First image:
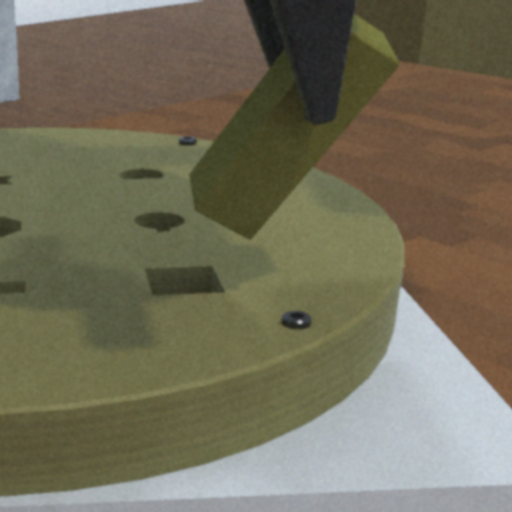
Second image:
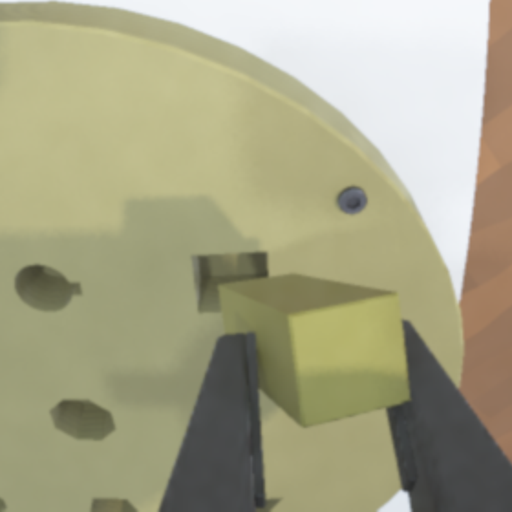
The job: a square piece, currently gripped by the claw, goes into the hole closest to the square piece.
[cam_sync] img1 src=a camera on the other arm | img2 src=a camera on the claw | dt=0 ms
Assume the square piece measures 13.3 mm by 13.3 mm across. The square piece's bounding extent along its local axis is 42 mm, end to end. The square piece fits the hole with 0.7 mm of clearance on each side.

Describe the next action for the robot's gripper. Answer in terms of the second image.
Tilt the square piece's tail end 13° to the left and 32° away from the viewer, pivoting on its tip. Shift the square piece 5.1 mm to the left and 5.7 mm away from the viewer. Then slide it straight in.
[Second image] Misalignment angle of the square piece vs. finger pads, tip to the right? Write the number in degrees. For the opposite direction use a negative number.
-13
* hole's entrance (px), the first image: [183, 280]
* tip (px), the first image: [218, 207]
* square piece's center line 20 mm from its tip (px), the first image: [283, 127]
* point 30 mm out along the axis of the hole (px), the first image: [188, 137]
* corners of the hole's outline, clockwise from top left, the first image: [144, 268], [212, 266], [225, 292], [152, 295]
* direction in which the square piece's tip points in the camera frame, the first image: [-0.50, 0.64, 0.58]
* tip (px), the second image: [260, 316]
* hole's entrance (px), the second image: [231, 283]
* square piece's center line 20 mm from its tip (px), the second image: [295, 333]
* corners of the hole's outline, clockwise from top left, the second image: [191, 255], [267, 251], [270, 309], [198, 313]
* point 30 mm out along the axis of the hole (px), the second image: [233, 393]
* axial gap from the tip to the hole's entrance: 17.2 mm
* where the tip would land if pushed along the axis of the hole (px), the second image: [256, 259]
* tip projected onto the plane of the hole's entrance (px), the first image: [214, 288]
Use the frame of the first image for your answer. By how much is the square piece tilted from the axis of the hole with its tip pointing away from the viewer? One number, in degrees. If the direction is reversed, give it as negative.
9
